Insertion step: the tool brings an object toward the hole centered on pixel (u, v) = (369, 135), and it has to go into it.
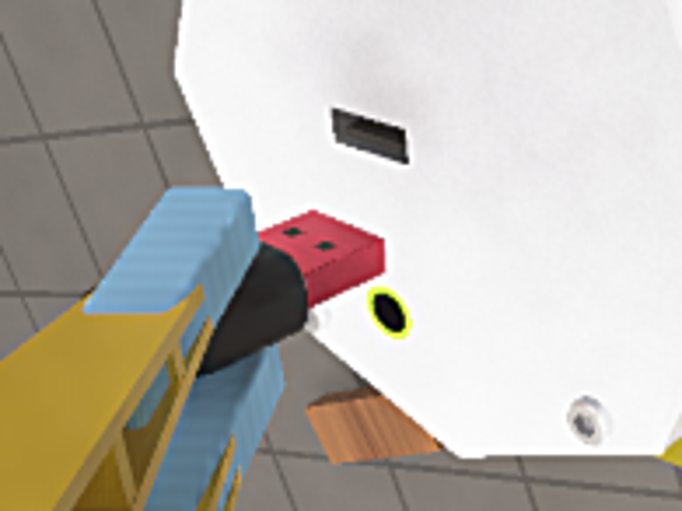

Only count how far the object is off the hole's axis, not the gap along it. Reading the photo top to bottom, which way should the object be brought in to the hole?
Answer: Toward the top

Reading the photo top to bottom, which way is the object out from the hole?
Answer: Toward the bottom

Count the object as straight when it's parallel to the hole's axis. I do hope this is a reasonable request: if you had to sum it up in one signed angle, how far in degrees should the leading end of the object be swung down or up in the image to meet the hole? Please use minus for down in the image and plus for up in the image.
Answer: +4°

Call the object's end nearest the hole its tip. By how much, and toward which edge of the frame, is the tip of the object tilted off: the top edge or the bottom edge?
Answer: 4° toward the bottom edge

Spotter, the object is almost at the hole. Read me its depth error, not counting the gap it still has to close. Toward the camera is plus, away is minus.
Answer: +4.3 mm

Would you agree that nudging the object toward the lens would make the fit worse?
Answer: Yes

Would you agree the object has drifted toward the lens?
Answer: Yes
